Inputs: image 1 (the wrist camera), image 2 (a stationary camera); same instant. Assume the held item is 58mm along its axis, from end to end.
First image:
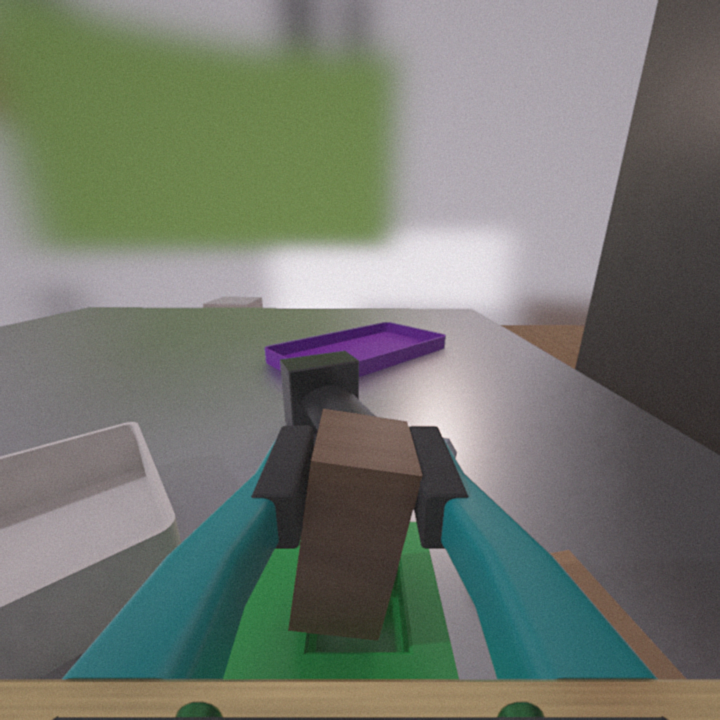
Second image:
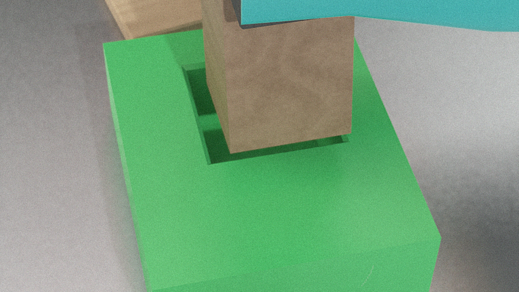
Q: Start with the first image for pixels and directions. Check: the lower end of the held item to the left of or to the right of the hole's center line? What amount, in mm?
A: left, 7.3 mm
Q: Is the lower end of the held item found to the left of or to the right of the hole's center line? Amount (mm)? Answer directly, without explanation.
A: left, 7.3 mm
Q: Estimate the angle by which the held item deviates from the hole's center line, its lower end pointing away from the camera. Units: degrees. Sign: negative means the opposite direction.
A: 0.0
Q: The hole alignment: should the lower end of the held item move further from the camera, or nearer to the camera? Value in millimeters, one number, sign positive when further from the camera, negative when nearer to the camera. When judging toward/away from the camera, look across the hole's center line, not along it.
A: 1.0
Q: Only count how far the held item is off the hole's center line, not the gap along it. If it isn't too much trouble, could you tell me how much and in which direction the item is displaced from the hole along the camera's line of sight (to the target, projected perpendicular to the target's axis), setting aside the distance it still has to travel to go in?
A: 1.0 mm toward the camera
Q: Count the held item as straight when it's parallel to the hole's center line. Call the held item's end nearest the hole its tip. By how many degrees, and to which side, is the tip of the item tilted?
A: 9.3° to the left
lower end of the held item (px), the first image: (336, 591)
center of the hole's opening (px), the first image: (358, 598)
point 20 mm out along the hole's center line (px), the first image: (358, 553)
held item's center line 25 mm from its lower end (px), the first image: (348, 531)
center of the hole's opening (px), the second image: (262, 102)
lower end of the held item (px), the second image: (276, 107)
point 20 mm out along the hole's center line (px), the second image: (264, 36)
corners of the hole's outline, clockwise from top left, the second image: (185, 67), (309, 49), (343, 139), (211, 161)
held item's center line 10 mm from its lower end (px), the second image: (275, 69)
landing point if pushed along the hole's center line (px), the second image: (275, 124)
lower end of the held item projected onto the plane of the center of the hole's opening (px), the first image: (336, 602)
